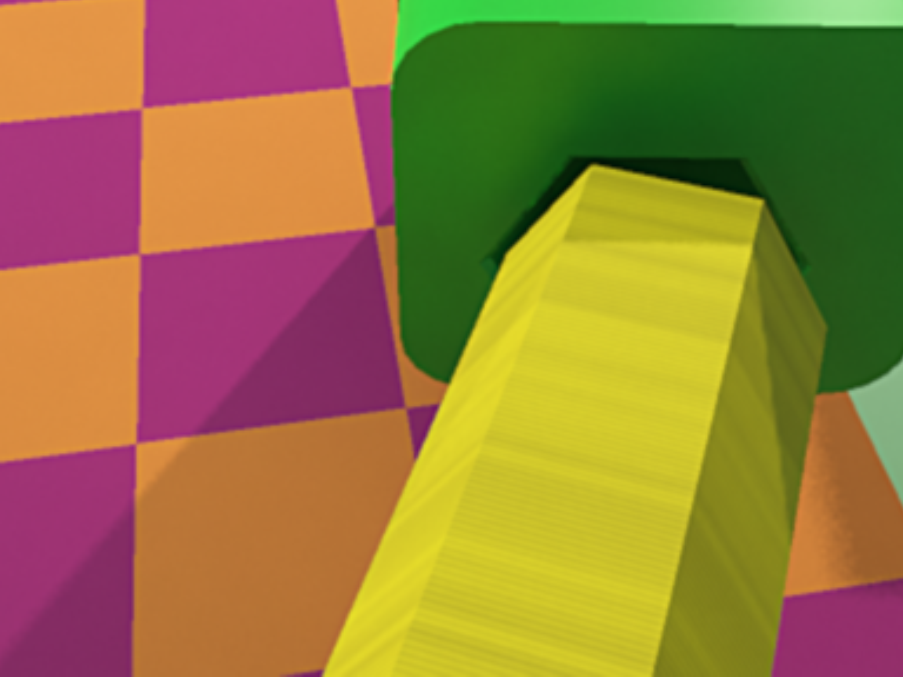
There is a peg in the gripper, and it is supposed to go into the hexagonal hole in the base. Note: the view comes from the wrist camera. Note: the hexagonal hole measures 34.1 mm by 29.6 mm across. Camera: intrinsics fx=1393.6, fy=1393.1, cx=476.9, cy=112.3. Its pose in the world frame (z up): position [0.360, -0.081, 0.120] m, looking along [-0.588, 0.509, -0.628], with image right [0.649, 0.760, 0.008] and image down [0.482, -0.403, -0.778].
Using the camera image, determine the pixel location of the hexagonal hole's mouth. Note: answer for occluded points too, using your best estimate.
(645, 265)
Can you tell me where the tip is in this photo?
(662, 289)
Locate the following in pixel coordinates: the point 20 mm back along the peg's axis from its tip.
(617, 439)
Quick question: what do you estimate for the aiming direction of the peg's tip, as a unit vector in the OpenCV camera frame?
[0.30, -0.58, 0.76]
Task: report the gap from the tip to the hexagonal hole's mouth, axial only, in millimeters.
10.2
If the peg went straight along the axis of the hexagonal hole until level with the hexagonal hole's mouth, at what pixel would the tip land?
(653, 220)
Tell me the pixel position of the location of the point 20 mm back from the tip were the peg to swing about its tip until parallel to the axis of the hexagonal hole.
(683, 452)
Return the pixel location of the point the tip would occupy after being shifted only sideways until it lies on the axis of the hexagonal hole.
(653, 335)
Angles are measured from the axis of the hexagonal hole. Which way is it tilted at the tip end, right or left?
right
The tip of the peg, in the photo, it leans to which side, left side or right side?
right
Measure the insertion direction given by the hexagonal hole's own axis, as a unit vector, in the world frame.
[-0.75, 0.66, 0.00]
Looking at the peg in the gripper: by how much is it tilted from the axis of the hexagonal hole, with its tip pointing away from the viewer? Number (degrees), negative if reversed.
5
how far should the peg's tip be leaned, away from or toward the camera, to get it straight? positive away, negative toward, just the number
-5°
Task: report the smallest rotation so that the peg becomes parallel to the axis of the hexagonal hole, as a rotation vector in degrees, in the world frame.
[1, 1, 17]
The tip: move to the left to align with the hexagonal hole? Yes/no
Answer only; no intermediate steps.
Yes
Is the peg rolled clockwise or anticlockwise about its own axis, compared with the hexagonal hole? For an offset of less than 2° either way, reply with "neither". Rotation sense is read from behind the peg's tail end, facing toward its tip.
neither
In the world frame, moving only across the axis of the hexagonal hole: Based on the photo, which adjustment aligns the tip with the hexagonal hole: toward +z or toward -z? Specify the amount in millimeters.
6.9 mm -z
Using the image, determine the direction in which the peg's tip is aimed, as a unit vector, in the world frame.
[-0.53, 0.85, -0.03]
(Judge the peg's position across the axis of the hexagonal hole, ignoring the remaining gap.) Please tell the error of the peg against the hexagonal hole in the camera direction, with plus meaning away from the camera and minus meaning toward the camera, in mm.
-6.7 mm
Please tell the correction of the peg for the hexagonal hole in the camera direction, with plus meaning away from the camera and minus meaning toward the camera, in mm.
+6.7 mm
